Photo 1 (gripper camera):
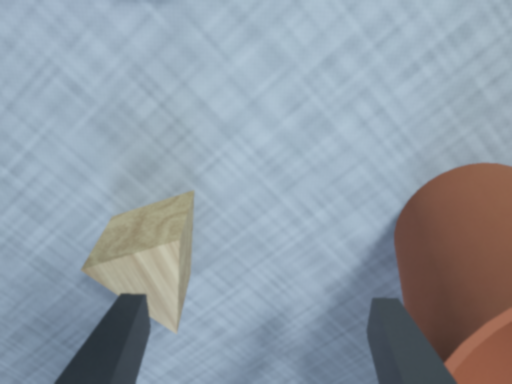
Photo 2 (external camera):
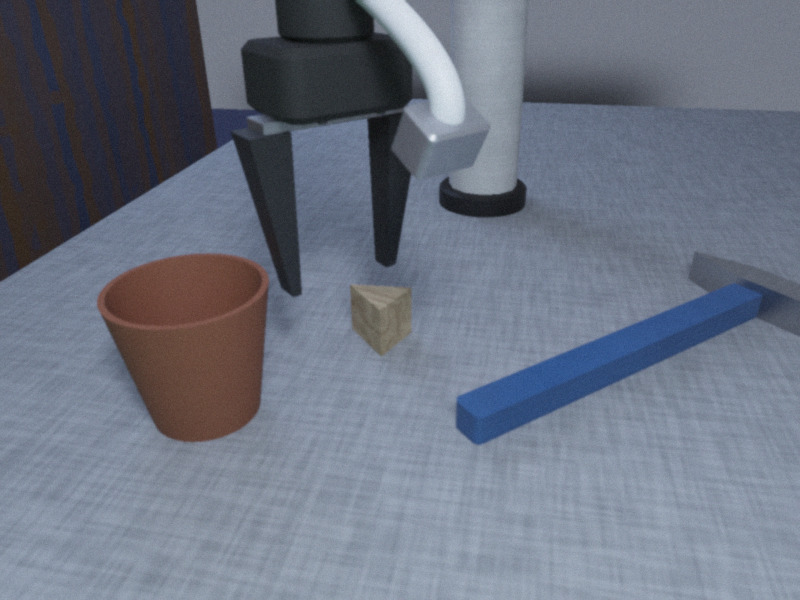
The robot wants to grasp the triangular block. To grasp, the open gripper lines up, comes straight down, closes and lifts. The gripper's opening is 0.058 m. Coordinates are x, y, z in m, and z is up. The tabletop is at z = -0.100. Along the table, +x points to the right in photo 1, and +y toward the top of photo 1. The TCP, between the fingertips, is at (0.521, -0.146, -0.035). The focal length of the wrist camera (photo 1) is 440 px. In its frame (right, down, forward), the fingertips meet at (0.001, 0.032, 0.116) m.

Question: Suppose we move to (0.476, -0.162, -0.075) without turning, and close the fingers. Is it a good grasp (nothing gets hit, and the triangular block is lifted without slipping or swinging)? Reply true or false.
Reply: true

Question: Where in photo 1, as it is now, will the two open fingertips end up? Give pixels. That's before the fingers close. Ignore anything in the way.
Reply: (56, 263) and (215, 266)

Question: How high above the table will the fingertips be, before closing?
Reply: 0.025 m
